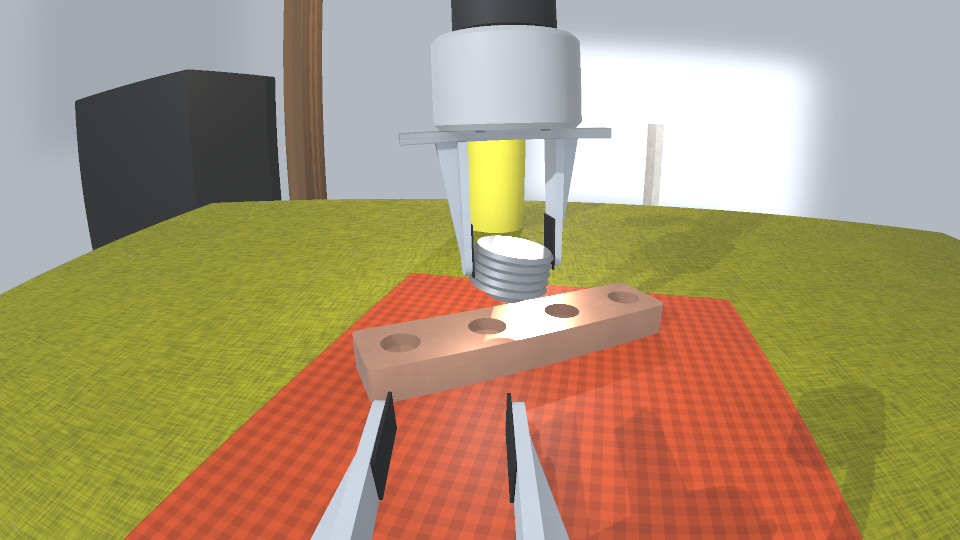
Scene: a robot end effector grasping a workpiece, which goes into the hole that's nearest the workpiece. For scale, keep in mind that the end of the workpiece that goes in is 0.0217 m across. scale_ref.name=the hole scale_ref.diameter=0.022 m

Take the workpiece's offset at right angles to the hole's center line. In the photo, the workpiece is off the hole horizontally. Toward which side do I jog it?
The left side

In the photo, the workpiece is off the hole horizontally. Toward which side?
The right side

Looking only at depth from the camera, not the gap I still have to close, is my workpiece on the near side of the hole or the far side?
It's on the far side.

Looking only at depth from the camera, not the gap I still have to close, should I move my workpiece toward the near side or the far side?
Toward the near side.

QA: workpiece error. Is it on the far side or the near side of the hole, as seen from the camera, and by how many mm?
Far side, 6.6 mm

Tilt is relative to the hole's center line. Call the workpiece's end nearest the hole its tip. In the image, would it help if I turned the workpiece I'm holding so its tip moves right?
Yes

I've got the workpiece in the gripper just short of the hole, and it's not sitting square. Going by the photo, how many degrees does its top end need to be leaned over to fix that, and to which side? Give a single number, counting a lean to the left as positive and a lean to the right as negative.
8°

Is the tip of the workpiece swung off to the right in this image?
No.
